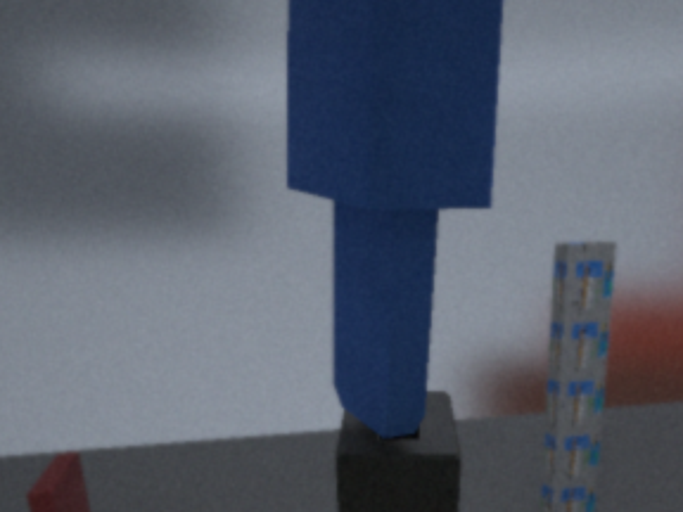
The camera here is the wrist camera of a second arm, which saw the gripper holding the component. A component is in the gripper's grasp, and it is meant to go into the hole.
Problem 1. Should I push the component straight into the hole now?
No. Swing the component's back end 2.5 degrees left, pivoting on its leading end. Turn it 29.5 degrees clockwise, as seen from its back end. Move the component 2.0 mm right and 3.9 mm away from the camera. Then push it straight in.
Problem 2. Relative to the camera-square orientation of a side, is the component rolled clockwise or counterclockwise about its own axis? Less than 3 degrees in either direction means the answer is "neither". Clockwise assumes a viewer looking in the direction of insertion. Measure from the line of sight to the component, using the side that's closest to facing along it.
Counterclockwise
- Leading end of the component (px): (376, 419)
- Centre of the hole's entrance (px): (398, 419)
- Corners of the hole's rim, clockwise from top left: (379, 401), (417, 401), (420, 440), (376, 440)
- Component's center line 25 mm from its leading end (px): (386, 85)
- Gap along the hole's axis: 1.5 mm
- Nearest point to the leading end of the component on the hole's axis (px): (398, 404)
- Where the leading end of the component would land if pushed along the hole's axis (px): (376, 434)
